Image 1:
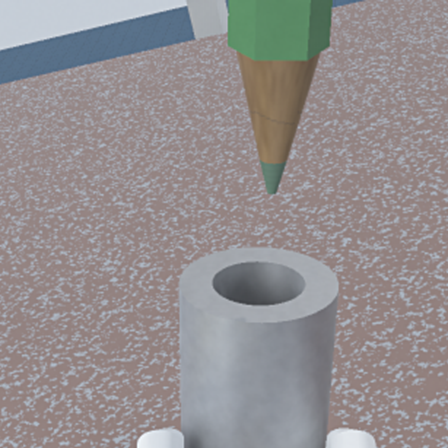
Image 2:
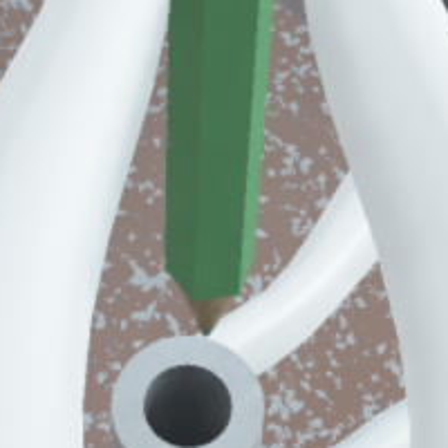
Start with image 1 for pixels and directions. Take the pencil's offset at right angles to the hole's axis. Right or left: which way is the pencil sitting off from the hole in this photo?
right

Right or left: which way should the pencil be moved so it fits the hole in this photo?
left

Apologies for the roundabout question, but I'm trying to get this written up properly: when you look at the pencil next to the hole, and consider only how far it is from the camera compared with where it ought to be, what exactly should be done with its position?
Move it farther from the camera

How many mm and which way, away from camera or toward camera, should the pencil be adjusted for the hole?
2.5 mm away from the camera.
